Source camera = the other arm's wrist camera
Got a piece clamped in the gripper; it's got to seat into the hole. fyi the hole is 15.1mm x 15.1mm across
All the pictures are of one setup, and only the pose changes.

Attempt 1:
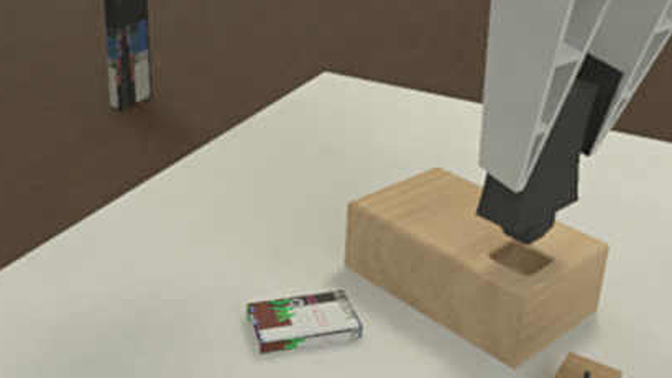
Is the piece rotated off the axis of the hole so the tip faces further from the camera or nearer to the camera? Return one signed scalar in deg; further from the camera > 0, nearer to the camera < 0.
0

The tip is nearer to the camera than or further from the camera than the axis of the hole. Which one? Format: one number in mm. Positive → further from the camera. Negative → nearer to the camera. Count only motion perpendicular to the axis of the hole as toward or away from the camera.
0

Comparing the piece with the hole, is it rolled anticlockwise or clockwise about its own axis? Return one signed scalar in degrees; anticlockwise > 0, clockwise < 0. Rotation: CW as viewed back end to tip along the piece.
0

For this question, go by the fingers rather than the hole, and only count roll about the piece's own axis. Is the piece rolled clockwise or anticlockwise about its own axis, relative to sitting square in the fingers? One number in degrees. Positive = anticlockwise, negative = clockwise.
0

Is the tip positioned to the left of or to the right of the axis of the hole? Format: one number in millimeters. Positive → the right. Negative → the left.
0

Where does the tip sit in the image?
[523, 234]

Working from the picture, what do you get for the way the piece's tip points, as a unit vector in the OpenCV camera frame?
[-0.05, 0.92, 0.39]

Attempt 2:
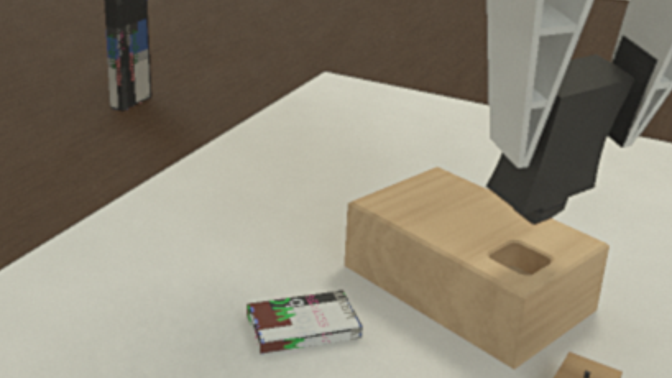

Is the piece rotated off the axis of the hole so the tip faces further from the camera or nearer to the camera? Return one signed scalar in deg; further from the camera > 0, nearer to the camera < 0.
+6

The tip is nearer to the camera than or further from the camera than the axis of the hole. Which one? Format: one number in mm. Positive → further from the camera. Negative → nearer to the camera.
-1

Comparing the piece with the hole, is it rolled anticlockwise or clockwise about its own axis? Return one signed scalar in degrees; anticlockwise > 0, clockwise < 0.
-6

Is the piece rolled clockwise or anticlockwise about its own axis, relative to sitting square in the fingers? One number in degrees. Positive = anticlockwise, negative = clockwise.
+10

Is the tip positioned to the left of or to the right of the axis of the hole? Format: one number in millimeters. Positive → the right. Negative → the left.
+1

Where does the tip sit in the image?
[532, 212]

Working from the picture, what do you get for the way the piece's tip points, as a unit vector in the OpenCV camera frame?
[-0.17, 0.85, 0.50]

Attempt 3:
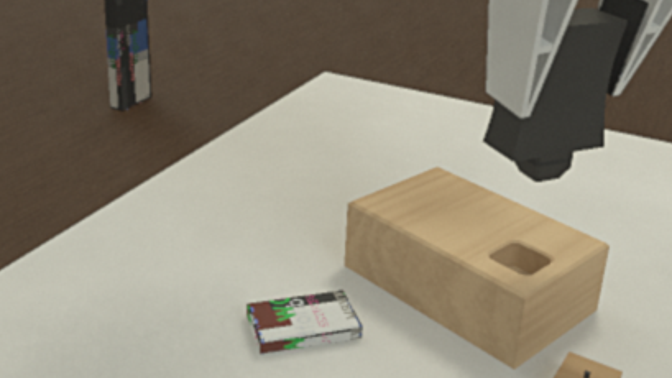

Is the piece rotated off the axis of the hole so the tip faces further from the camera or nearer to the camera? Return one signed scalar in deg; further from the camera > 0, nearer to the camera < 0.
-1

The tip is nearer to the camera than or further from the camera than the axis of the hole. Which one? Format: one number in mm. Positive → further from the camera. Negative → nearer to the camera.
-1

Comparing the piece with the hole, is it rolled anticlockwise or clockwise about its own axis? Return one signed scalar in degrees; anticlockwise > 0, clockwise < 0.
-18

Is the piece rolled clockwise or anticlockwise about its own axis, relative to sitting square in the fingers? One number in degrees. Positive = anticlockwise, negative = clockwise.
-10

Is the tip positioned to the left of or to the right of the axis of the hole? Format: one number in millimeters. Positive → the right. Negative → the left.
+2

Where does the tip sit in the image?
[539, 174]

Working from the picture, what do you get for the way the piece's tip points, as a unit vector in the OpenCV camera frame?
[-0.06, 0.93, 0.37]

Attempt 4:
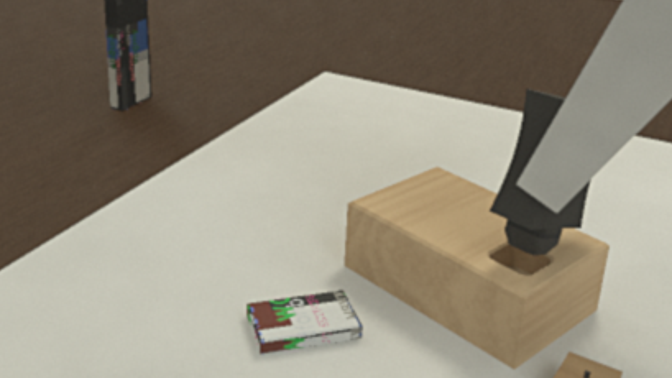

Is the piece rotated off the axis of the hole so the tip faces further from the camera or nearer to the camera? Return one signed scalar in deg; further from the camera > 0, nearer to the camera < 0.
-18

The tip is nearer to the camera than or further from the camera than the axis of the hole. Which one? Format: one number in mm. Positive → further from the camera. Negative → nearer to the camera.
-1

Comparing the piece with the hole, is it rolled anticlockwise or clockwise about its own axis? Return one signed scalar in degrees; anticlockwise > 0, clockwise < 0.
+2

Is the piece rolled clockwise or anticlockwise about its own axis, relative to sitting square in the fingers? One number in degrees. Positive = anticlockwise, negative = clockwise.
-17

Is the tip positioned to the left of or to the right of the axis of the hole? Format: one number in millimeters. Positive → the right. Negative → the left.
+2

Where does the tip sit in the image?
[527, 249]

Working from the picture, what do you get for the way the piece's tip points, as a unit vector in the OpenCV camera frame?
[-0.27, 0.95, 0.12]

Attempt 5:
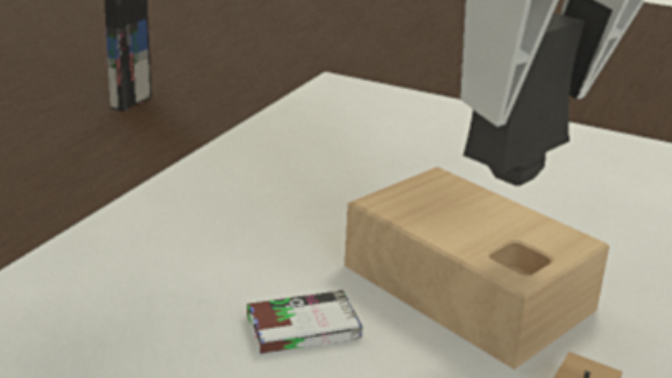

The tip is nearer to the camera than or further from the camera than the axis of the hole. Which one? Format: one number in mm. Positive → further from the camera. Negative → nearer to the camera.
+2

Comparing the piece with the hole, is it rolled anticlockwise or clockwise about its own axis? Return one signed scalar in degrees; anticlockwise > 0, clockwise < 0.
-1

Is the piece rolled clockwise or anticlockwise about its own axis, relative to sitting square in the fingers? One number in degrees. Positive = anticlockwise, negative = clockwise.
+1

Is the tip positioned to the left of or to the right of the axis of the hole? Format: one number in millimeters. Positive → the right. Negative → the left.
-5

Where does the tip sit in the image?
[514, 177]

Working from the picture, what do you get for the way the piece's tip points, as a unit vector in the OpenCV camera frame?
[-0.02, 0.92, 0.38]

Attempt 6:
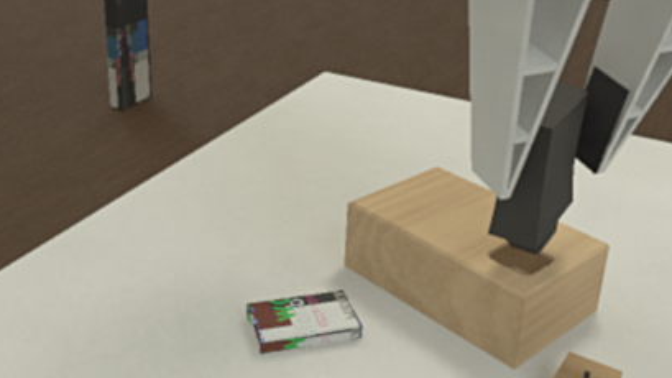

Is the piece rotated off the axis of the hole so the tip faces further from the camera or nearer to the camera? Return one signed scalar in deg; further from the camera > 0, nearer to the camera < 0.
+3

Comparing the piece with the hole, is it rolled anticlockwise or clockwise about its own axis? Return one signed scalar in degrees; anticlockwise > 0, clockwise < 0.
+14

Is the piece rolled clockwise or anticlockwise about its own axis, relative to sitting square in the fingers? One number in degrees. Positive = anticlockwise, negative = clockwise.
+27

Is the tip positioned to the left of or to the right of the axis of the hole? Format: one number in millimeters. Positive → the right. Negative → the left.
+2

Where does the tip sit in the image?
[528, 243]

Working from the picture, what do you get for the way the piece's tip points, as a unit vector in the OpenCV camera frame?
[-0.03, 0.91, 0.42]

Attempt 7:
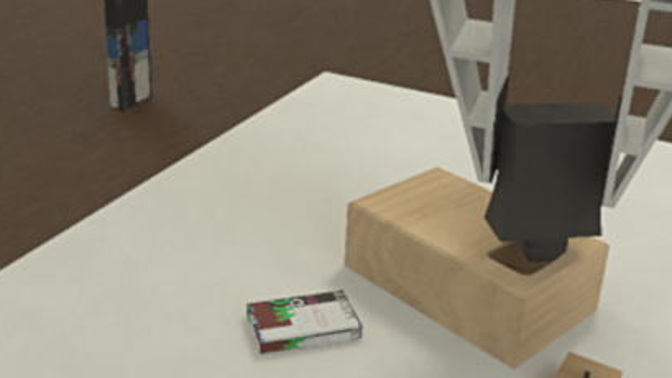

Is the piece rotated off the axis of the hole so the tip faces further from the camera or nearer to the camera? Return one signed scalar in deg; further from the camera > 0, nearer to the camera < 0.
0

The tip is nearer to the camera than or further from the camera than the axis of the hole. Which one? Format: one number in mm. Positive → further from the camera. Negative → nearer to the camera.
+3

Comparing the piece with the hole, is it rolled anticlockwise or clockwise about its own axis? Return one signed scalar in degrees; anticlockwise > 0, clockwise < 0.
-33

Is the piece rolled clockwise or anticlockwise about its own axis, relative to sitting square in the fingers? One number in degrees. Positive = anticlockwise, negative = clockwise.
+31

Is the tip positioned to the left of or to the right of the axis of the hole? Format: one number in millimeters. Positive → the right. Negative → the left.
+5

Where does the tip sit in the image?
[537, 253]

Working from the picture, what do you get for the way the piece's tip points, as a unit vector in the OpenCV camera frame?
[-0.05, 0.92, 0.39]
